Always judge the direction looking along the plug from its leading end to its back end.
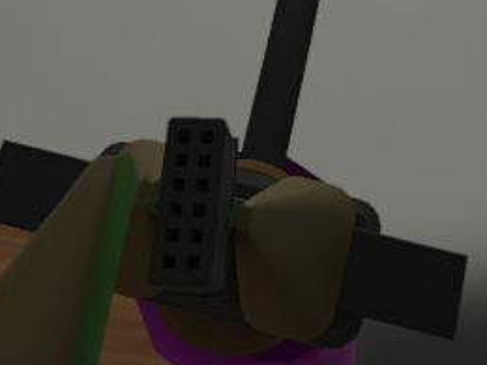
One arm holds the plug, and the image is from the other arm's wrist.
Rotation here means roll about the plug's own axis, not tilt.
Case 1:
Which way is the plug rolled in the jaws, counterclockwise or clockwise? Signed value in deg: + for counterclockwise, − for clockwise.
11

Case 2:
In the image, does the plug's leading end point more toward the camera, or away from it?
Toward

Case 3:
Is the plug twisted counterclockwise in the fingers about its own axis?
Yes
